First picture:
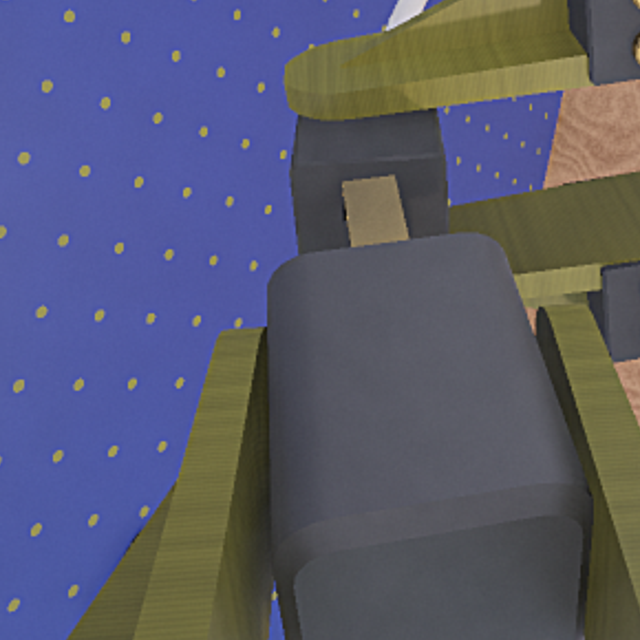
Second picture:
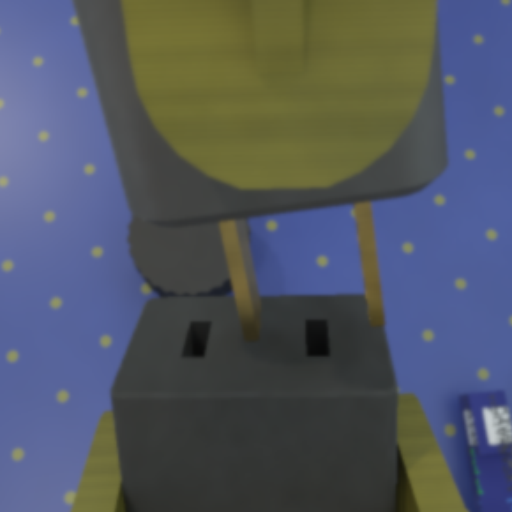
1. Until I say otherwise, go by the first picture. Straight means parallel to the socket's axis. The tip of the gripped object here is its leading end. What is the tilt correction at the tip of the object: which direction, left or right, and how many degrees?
Right, 6°
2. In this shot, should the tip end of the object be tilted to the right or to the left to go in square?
It should be tilted to the right.
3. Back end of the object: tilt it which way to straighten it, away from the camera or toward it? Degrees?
Toward the camera, 7°
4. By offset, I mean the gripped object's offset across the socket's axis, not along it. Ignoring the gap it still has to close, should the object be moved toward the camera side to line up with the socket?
No
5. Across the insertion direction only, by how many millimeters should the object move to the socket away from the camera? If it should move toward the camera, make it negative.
+6 mm
